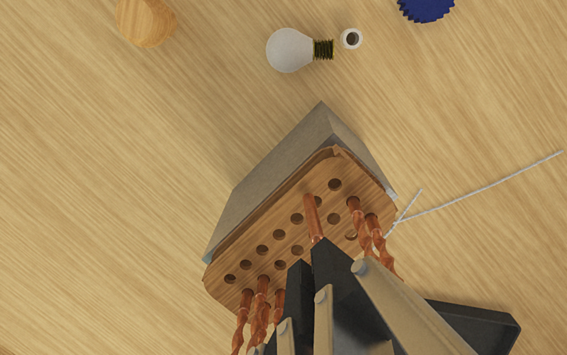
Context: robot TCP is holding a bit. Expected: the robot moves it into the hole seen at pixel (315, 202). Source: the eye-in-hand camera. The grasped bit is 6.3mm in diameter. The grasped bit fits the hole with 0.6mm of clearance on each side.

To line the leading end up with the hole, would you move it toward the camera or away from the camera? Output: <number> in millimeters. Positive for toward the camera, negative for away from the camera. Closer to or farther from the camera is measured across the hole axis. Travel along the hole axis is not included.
-4.3

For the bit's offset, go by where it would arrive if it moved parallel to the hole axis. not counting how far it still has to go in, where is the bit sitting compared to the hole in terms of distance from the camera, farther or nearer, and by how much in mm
nearer, 4.3 mm

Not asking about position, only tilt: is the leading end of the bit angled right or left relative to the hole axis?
Left

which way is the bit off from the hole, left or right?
left

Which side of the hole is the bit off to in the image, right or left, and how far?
Left, 3.8 mm

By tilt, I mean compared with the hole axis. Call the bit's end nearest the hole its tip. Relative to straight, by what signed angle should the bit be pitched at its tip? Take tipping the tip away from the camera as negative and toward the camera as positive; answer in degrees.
-7°

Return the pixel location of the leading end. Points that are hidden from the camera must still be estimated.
(308, 197)

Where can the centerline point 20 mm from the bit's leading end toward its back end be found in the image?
(312, 218)

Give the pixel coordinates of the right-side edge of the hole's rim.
(322, 201)

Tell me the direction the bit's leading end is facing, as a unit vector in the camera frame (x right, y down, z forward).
[-0.05, -0.46, 0.89]

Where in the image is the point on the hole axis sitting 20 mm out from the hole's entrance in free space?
(317, 219)

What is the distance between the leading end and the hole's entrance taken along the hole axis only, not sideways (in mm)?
2.6

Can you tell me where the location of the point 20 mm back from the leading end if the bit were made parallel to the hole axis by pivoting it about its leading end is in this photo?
(309, 214)

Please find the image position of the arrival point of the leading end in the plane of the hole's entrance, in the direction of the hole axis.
(308, 195)
